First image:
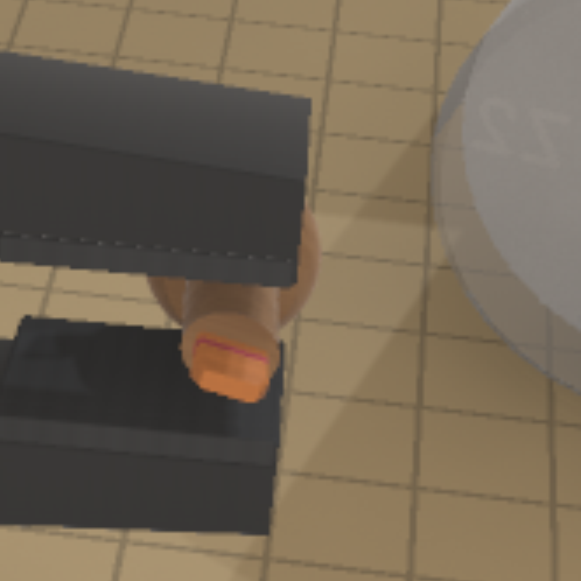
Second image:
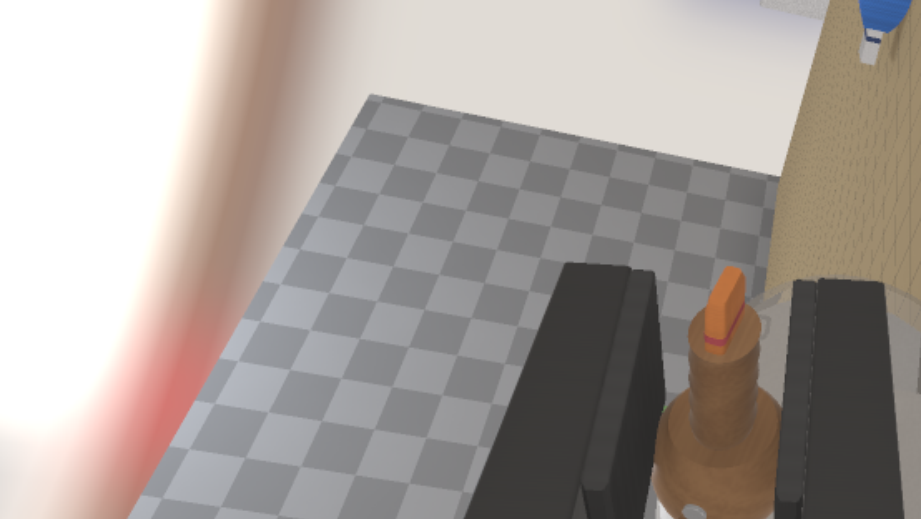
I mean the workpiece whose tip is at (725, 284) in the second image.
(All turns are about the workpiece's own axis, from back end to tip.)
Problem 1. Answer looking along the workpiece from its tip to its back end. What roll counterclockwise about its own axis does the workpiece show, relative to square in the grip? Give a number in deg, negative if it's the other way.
-14
